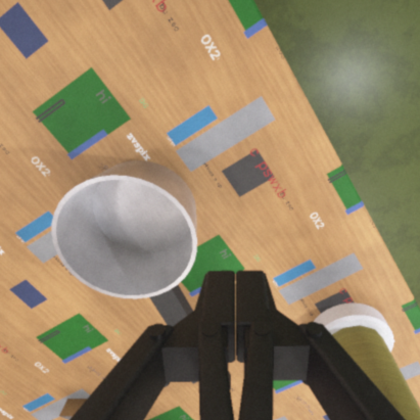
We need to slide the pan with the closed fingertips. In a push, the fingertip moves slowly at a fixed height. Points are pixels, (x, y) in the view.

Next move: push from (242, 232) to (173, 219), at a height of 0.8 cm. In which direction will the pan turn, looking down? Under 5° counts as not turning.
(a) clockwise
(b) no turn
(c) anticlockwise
c
